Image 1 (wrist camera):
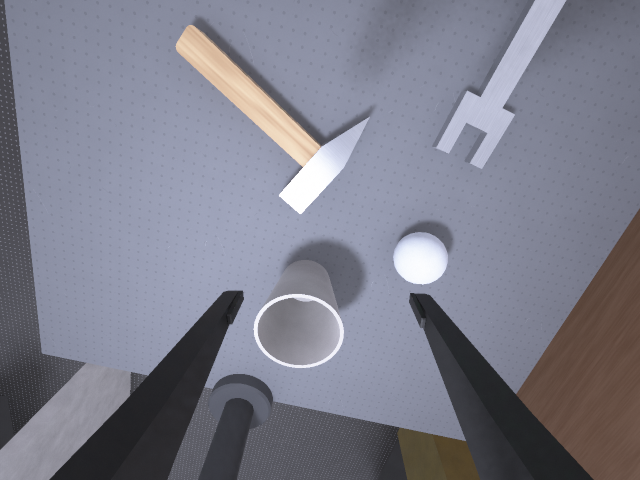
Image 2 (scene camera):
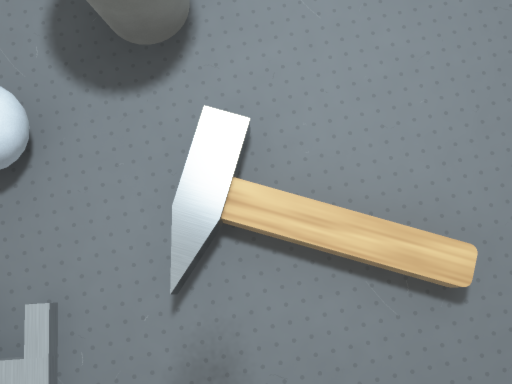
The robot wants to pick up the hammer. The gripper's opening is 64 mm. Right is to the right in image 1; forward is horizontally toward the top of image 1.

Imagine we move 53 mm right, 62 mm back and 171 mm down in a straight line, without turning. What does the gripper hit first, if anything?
Nothing
